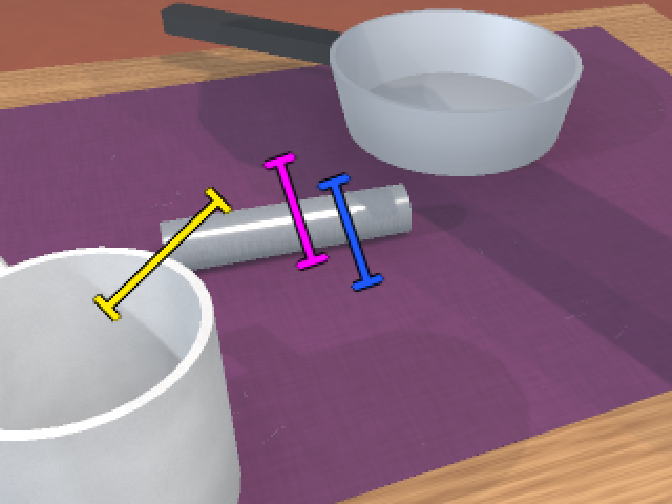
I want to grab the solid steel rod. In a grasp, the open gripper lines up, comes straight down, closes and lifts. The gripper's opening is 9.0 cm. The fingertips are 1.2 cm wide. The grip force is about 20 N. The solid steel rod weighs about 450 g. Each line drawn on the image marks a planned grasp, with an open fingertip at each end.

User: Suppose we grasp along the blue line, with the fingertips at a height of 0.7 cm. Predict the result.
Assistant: It's held firmly, and lifts cleanly.
